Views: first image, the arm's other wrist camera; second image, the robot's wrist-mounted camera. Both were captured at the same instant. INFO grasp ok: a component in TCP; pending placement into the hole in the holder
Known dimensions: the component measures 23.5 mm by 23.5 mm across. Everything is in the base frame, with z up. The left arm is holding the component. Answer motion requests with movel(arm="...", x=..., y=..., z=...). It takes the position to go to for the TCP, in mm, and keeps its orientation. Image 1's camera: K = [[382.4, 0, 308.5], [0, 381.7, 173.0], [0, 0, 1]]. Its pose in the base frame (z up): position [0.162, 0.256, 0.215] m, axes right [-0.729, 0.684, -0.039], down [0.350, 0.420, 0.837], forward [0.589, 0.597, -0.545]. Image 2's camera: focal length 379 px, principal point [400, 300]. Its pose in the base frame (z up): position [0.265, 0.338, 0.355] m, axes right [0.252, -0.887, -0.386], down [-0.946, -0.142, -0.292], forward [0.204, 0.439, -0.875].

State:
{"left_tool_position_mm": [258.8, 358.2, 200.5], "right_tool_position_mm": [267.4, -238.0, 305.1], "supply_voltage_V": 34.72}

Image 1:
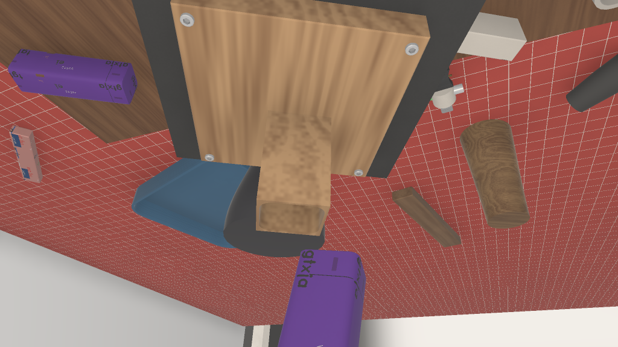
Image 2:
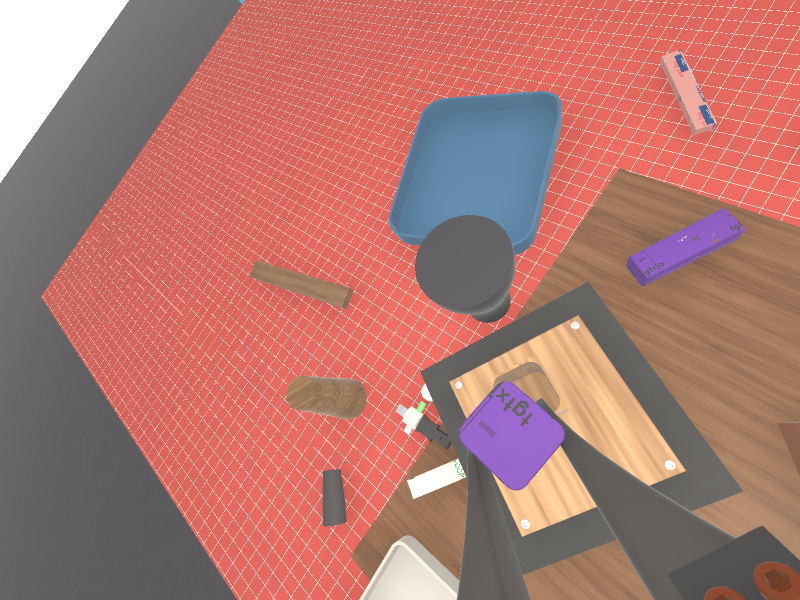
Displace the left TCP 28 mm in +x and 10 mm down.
movel(arm="left", x=286.8, y=358.2, z=190.5)
